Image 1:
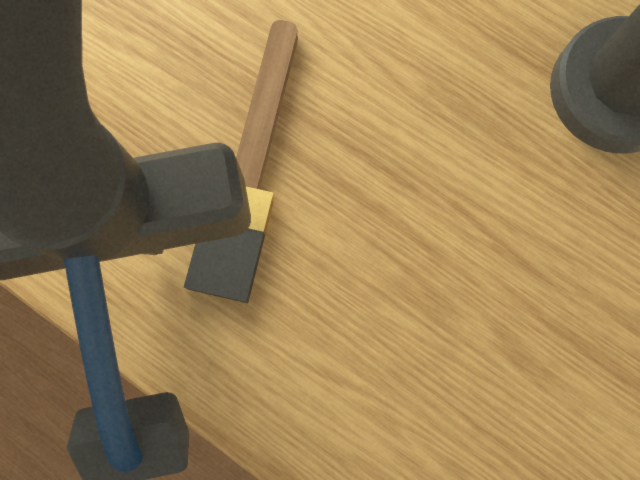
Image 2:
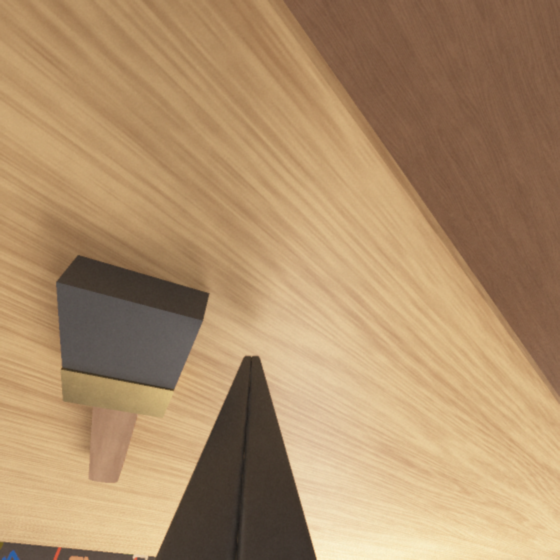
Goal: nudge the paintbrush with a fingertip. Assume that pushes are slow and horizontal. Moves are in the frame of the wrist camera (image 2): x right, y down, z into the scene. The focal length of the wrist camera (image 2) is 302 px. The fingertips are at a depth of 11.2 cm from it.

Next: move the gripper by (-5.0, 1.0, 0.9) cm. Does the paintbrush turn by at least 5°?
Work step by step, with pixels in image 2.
The push goes from (252, 357) to (129, 377).
In image 2, it goes mostly left.
The center of mass is at (119, 401).
The push's line passes above the center of mass.
Pushing left, above the center of mass, turns it counterclockwise.
Answer: Yes

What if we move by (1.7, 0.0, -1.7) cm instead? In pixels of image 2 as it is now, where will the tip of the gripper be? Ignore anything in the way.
(300, 371)

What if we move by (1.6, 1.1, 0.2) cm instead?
(294, 384)

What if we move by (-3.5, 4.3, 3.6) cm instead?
(188, 426)
